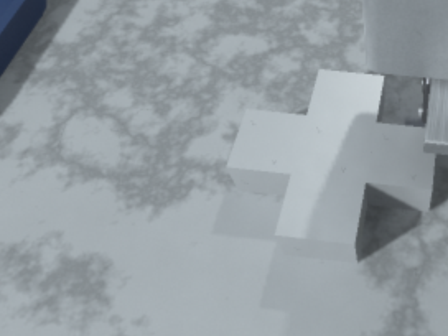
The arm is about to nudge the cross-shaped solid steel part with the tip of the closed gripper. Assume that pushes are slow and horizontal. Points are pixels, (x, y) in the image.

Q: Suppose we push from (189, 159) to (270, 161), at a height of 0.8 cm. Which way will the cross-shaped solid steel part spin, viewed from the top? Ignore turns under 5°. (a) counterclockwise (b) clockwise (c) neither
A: c
